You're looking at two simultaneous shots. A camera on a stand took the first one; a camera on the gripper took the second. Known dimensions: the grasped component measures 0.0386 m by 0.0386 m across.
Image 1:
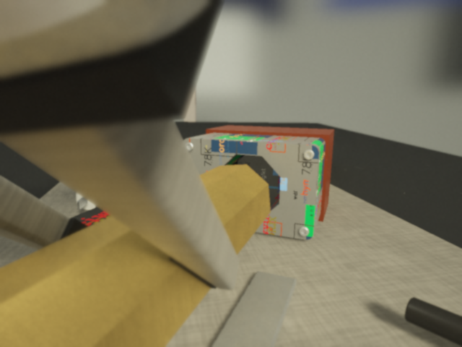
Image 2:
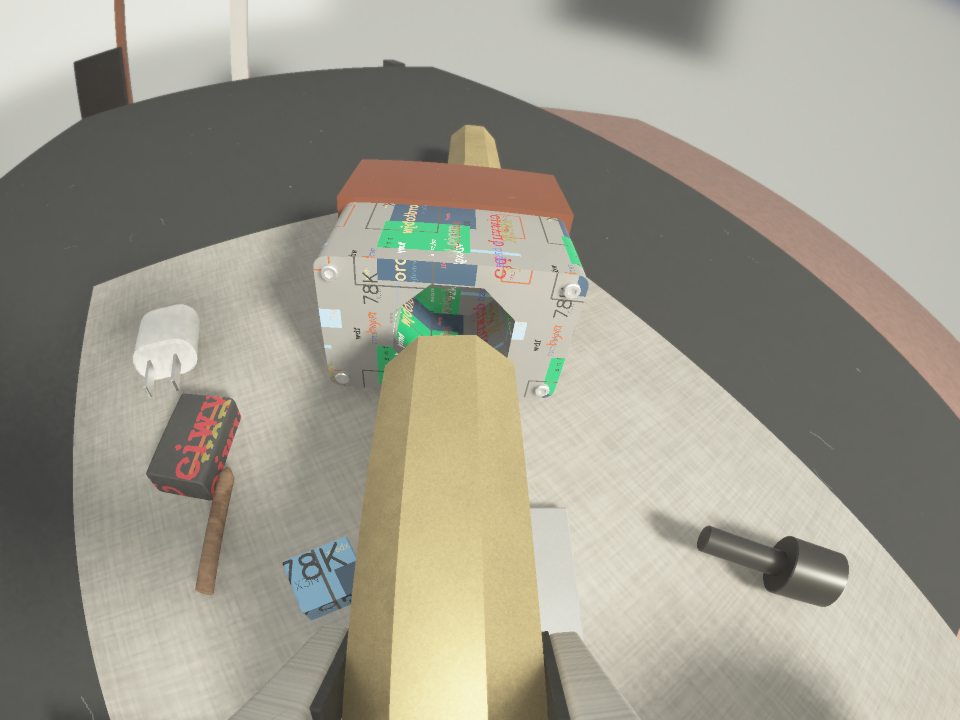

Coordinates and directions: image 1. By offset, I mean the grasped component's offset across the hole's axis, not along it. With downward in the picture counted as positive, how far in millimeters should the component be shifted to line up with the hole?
-1.5 mm
